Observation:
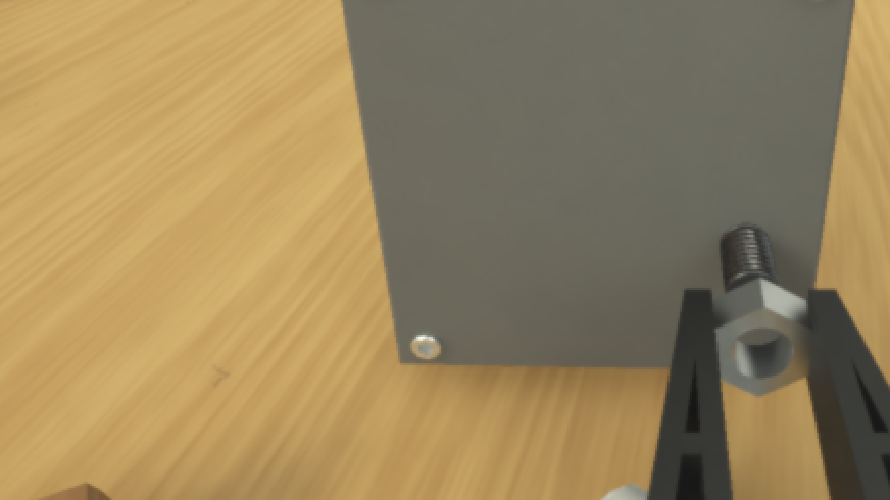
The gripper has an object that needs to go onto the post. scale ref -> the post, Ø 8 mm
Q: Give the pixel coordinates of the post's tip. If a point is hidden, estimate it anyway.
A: (752, 293)
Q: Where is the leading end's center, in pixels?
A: (756, 321)
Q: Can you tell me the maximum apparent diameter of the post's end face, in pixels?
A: 54 px
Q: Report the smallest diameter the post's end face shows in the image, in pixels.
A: 43 px
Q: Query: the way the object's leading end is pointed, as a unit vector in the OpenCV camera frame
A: [0.01, -0.44, 0.90]
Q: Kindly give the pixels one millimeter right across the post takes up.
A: 7.1
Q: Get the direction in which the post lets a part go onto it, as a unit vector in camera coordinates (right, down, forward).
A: [0.00, -0.48, 0.88]
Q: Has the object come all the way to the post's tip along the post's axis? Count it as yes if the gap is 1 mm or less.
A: no
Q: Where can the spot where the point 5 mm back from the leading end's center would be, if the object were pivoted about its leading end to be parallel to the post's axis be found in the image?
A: (760, 346)
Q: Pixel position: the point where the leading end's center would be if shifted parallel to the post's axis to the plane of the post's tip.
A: (753, 299)
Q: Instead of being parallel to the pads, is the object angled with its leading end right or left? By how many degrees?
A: right, 1 degree
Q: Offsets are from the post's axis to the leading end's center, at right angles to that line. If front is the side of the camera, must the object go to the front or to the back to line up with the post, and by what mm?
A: To the front, 0.9 mm.
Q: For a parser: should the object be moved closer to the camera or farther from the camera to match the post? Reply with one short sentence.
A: It should be moved closer to the camera.
